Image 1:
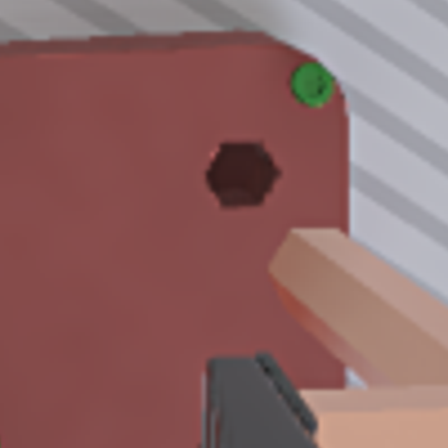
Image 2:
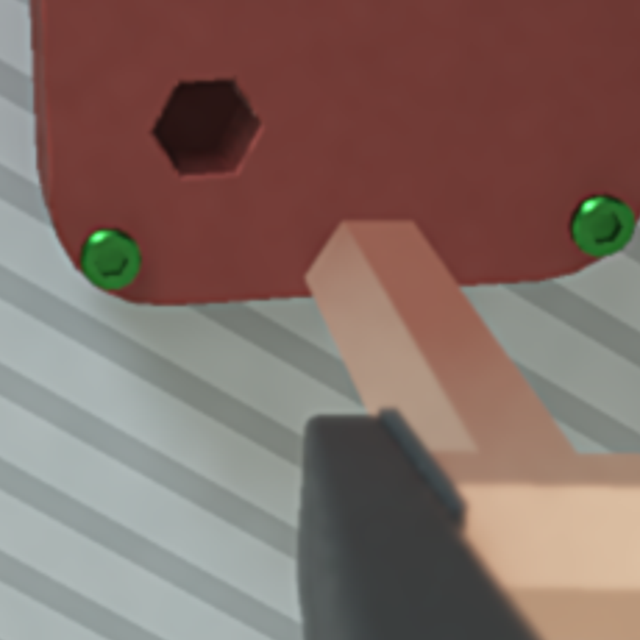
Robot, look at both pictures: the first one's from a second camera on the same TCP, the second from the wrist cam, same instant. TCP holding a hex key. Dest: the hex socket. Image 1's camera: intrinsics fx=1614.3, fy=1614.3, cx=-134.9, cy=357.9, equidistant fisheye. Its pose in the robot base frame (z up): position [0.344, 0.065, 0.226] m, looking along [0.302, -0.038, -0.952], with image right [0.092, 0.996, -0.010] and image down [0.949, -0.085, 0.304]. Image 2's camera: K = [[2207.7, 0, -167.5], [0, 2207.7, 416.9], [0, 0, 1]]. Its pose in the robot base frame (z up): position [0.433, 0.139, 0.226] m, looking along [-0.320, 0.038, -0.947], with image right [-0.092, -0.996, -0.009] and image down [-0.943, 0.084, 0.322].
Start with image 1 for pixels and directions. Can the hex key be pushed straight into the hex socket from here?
Not yet. Tilt the hex key's back end 4° left, pivoting on its tip. Turn it 4° counterclockwise, as seen from its back end. Shift the hex key 4.2 mm right. Then slide it straight in.
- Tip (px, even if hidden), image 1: [309, 268]
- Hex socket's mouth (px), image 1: [242, 174]
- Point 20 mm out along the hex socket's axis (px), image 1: [276, 206]
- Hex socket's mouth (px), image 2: [207, 128]
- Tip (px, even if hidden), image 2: [372, 276]
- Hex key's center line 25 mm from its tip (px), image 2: [433, 381]
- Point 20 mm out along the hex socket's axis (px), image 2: [242, 174]
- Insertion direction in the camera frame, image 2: [0.01, -0.32, 0.95]
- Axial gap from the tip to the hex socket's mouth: 52.0 mm
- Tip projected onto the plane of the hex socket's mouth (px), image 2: [251, 133]
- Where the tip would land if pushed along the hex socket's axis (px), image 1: [211, 170]
